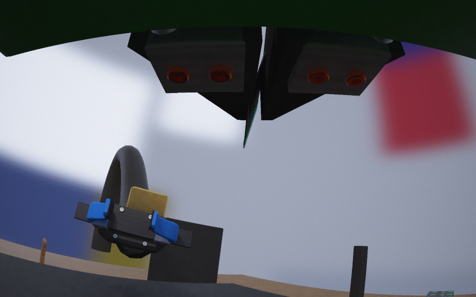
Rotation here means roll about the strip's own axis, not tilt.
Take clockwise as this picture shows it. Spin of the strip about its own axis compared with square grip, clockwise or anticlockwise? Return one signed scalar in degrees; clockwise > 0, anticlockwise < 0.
18

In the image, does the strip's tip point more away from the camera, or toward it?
away

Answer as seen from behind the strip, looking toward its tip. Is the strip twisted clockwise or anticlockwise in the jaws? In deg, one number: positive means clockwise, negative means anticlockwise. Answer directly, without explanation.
18
